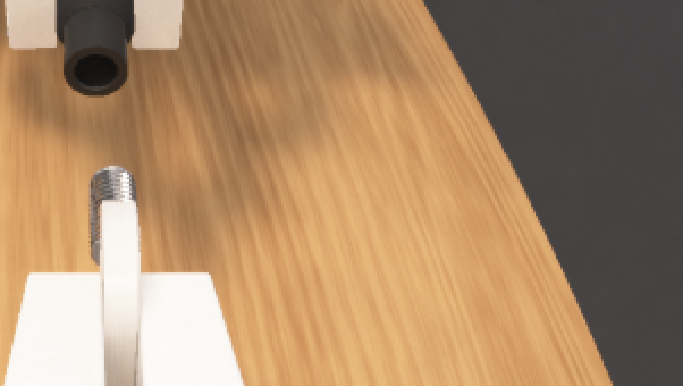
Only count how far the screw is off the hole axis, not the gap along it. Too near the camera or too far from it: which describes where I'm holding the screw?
Too near the camera.

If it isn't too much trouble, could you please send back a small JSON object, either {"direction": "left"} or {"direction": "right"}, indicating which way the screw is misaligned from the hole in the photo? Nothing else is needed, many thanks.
{"direction": "right"}

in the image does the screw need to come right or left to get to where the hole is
left

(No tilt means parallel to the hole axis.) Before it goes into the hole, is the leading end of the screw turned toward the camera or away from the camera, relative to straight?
away

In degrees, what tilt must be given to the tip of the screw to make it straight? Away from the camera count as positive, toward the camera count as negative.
-6°
